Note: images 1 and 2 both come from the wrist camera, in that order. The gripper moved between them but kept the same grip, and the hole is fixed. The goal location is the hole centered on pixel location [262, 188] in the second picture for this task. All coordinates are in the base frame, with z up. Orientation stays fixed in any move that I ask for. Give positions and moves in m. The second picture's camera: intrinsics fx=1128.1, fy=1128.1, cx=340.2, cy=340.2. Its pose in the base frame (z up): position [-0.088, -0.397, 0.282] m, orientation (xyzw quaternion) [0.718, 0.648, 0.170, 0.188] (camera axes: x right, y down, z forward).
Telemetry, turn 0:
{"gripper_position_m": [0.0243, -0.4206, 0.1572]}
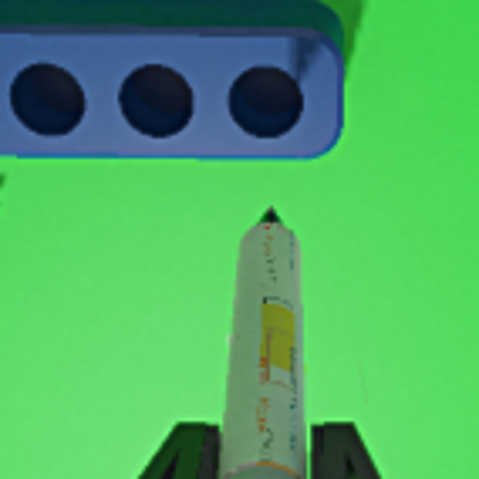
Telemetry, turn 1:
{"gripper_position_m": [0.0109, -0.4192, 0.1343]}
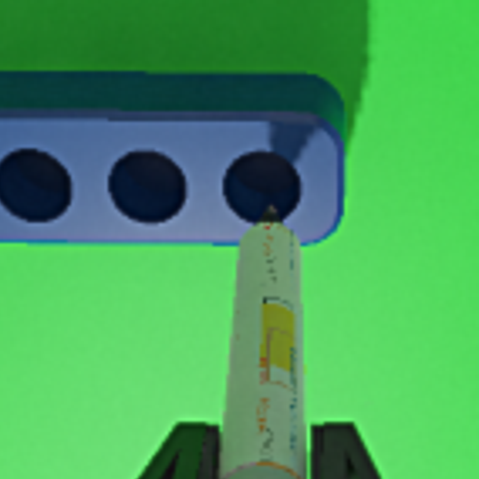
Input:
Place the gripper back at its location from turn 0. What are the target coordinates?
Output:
[0.0243, -0.4206, 0.1572]

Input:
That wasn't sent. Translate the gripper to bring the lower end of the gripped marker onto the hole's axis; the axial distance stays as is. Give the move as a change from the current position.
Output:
[-0.0042, -0.0016, 0.0000]
